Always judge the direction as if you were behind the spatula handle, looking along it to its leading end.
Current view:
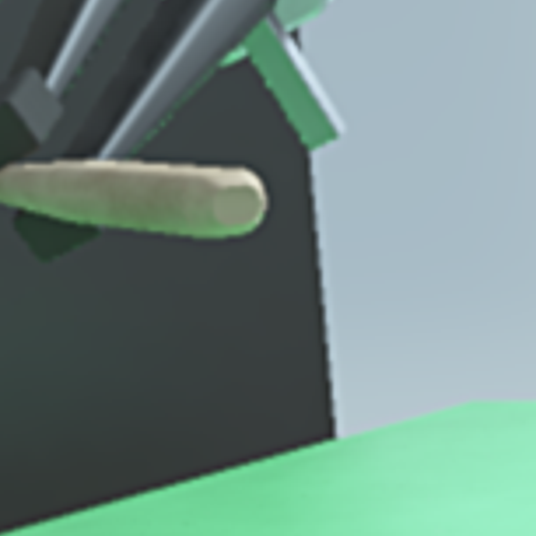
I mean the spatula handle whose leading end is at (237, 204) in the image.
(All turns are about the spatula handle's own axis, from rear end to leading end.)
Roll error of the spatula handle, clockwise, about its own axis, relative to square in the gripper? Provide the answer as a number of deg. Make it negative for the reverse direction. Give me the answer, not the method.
-31
